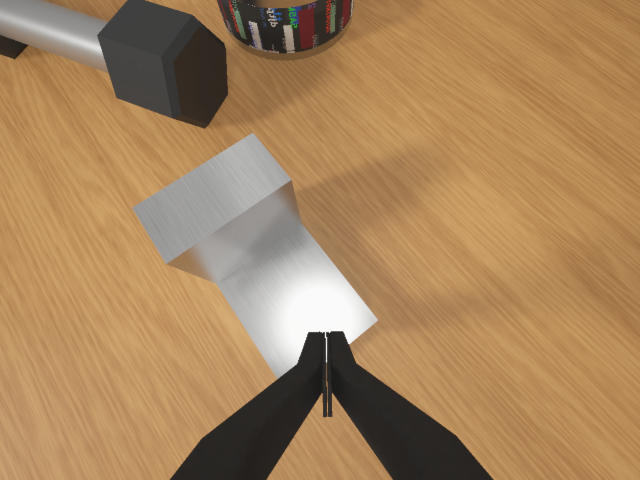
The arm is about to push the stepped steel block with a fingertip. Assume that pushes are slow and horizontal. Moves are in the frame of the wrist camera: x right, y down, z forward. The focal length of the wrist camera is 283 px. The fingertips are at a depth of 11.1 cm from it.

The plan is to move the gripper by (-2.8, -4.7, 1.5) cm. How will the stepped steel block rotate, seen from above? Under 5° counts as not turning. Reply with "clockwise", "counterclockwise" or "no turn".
counterclockwise

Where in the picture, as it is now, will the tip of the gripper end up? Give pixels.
(261, 225)

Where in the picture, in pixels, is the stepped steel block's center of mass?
(259, 252)

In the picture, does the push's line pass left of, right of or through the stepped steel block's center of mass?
Right of it

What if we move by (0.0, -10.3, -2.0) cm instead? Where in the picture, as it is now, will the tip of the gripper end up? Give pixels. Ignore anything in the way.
(327, 44)

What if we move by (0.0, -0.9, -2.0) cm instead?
(327, 339)

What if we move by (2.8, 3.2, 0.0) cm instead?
(397, 425)

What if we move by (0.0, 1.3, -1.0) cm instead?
(326, 389)

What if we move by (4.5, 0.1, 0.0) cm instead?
(440, 347)
